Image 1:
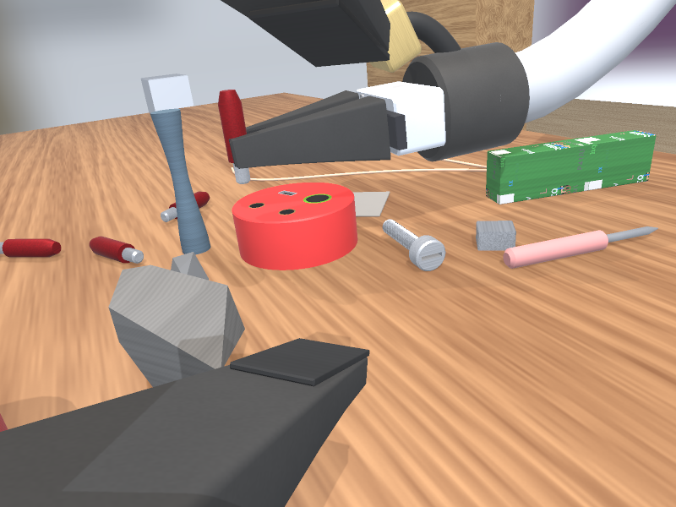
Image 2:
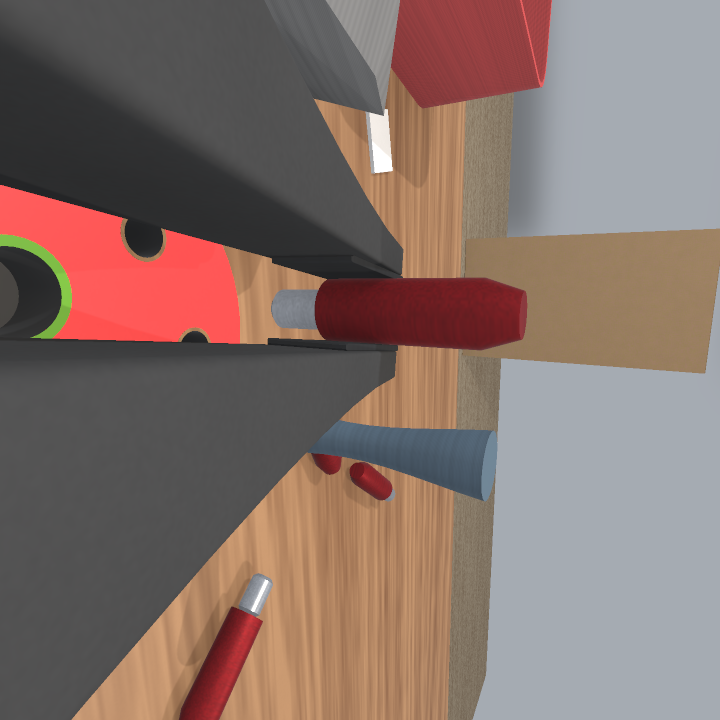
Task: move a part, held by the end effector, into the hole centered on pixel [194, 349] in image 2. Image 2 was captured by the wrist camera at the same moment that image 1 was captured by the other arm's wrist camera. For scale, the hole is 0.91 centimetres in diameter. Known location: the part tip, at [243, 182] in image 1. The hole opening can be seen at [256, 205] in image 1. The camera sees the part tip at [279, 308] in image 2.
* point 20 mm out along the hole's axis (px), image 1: [251, 175]
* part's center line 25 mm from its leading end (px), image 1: [236, 141]
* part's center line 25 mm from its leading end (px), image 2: [377, 311]
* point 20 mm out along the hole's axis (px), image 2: [260, 356]
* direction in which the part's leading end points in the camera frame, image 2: [-0.89, -0.07, 0.46]
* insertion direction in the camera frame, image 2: [-0.88, -0.08, 0.46]
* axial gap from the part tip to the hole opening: 19.2 mm
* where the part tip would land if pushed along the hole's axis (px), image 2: [217, 306]
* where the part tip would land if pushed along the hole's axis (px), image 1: [249, 212]

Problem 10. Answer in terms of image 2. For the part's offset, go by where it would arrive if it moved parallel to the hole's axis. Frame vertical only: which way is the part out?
Toward the top

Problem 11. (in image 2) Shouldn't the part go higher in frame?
No

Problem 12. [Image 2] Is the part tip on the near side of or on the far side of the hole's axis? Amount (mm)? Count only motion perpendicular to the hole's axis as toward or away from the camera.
far side, 6.8 mm

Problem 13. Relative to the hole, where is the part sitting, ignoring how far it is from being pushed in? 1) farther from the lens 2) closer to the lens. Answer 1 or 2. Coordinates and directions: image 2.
1

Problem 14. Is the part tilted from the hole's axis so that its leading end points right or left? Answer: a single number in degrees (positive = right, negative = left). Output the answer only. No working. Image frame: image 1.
0
